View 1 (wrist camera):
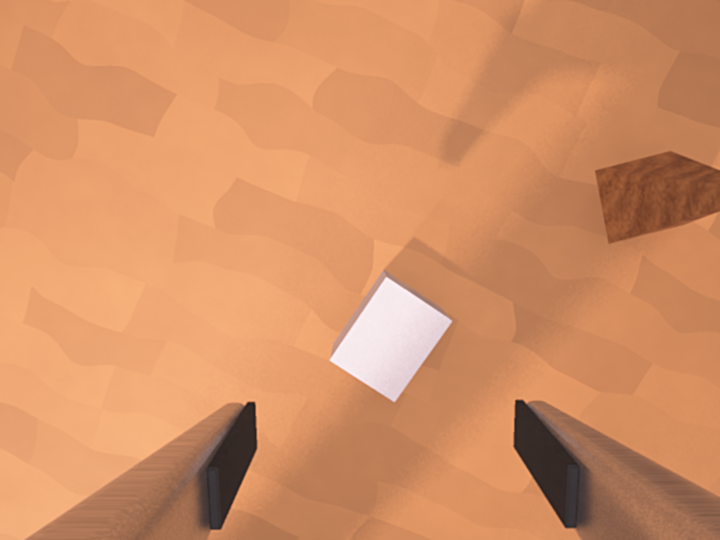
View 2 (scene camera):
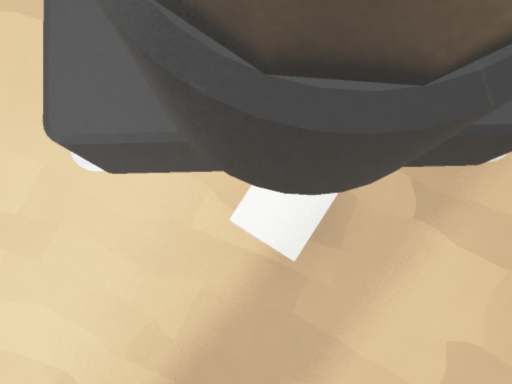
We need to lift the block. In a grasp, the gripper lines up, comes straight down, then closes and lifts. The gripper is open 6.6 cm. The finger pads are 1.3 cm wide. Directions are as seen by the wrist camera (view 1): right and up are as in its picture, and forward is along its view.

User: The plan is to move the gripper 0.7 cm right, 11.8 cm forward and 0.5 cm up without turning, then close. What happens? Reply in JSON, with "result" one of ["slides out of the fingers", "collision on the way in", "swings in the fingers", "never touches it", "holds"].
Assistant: {"result": "holds"}

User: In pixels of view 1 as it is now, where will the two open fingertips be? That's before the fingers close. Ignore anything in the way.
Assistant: [323, 337] and [449, 336]

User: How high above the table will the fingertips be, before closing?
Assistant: 1.6 cm
